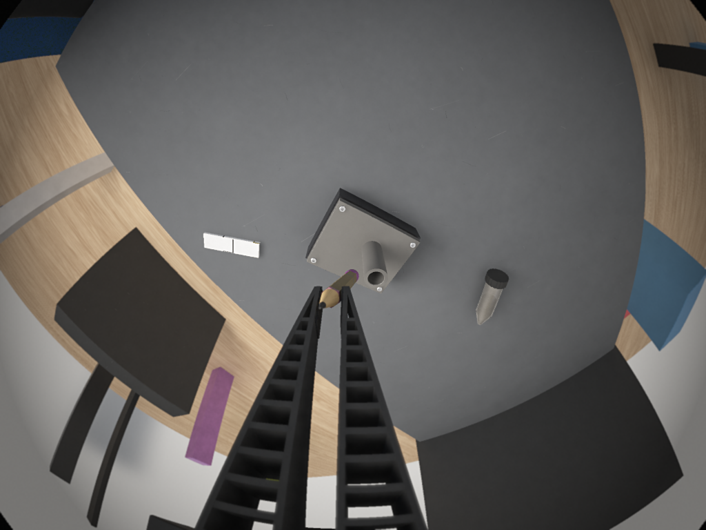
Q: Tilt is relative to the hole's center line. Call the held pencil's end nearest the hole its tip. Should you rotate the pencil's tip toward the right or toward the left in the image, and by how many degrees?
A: Toward the left, 6°
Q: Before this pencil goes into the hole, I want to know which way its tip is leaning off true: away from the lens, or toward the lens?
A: Away from the lens
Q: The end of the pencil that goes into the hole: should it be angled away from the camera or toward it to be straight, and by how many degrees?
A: Toward the camera, 28°
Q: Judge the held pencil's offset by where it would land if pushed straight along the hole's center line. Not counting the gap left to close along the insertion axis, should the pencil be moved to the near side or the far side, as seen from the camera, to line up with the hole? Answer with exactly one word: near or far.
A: far
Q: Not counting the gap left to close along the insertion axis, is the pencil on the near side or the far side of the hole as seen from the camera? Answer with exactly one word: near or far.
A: near
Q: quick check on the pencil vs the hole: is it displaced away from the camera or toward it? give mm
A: toward the camera, 16.6 mm
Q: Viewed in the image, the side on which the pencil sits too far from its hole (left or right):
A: Left
